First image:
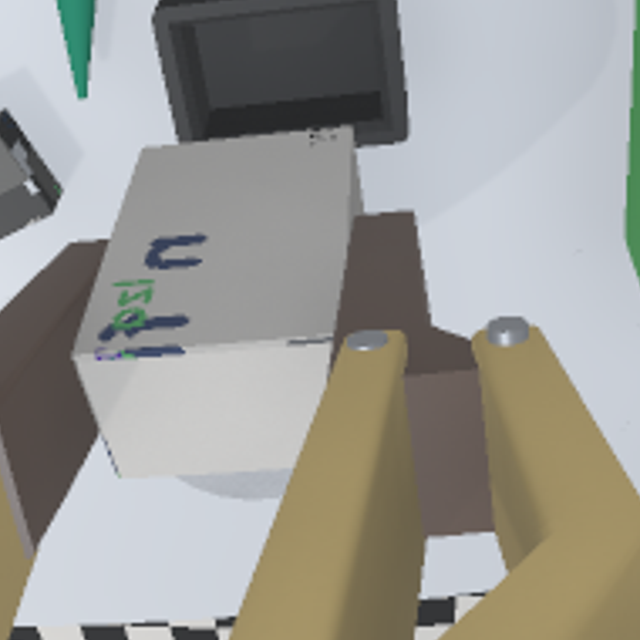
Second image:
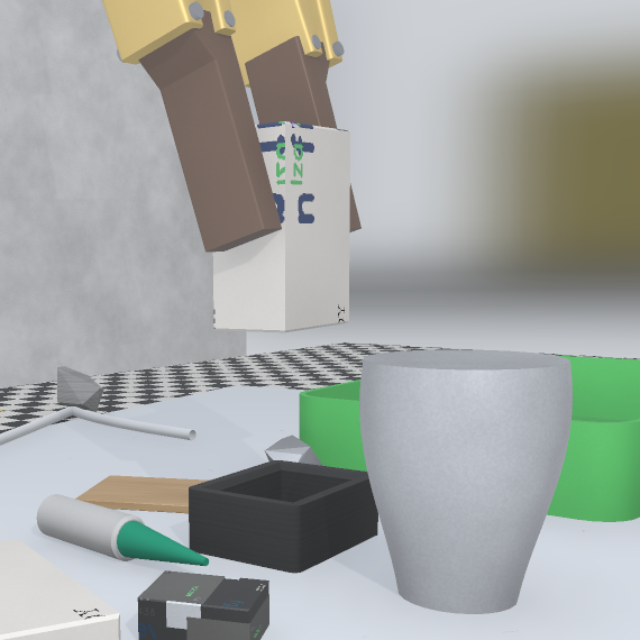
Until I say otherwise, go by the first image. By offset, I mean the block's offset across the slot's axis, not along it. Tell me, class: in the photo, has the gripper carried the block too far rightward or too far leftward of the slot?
It has carried it too far leftward.
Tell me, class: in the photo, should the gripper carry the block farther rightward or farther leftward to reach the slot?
It should carry it farther rightward.
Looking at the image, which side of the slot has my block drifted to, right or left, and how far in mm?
Left, 1.4 mm
